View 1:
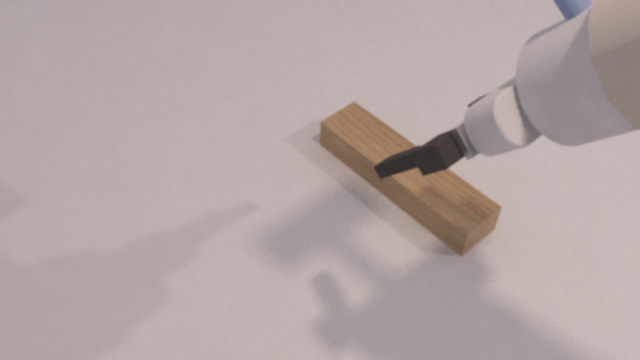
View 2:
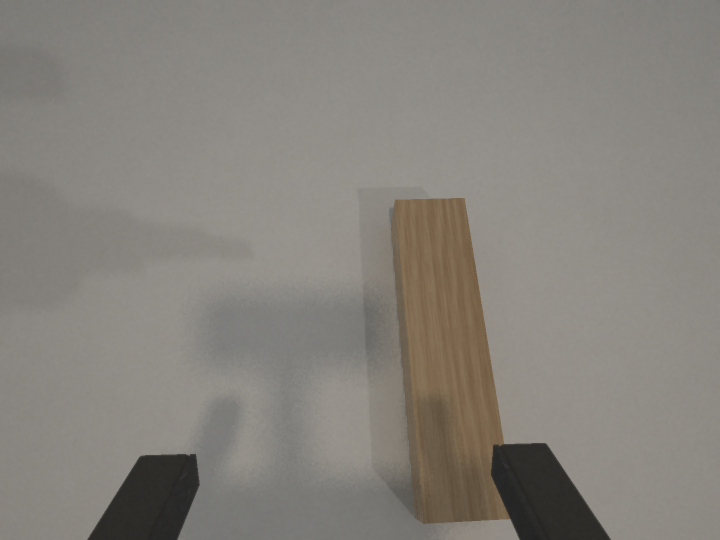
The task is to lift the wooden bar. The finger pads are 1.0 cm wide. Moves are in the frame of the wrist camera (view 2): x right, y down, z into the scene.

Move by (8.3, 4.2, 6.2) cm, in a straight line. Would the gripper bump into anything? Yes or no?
No

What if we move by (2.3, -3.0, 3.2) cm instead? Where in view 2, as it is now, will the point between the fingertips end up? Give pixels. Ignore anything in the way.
(418, 332)

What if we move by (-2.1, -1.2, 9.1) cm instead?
(307, 354)

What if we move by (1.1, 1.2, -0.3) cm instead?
(391, 513)

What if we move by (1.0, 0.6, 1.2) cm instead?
(381, 467)

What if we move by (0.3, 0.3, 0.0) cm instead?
(359, 474)

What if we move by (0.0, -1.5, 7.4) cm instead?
(351, 355)
